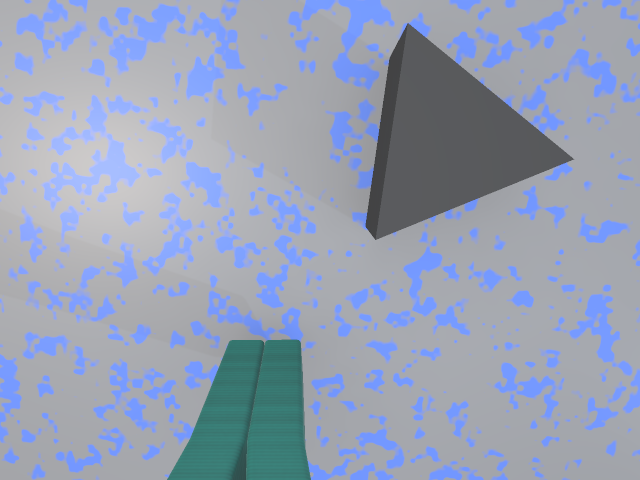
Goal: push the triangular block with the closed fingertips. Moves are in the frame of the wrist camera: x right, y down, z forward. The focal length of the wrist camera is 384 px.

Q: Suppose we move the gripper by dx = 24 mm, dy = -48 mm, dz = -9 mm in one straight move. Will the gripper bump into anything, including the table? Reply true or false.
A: true

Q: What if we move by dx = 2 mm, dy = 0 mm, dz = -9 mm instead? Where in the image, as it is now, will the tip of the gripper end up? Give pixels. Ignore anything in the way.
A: [270, 371]

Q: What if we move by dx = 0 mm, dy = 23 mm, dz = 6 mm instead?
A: [269, 436]

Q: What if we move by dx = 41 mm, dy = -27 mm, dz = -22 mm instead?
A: [462, 255]
